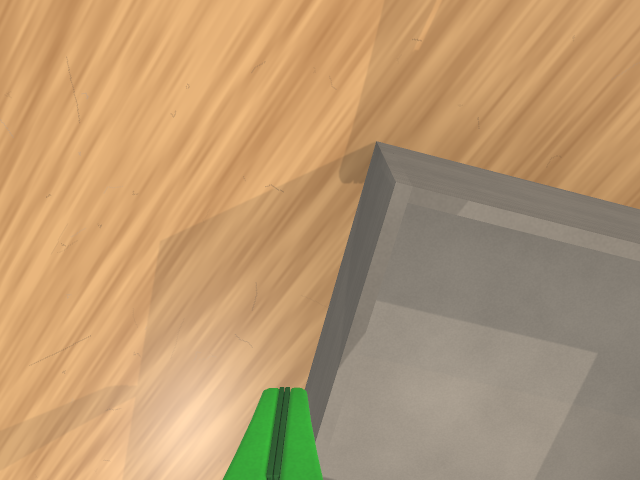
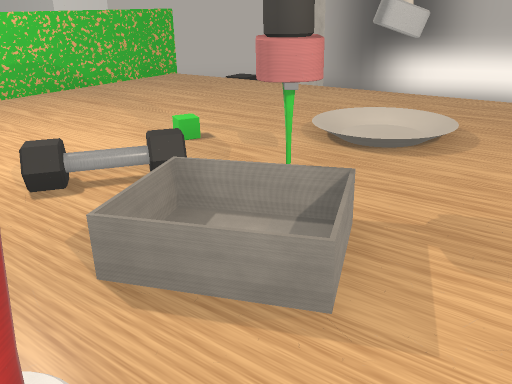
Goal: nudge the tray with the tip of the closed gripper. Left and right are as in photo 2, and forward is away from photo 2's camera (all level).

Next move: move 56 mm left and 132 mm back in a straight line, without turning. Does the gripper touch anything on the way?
Yes.
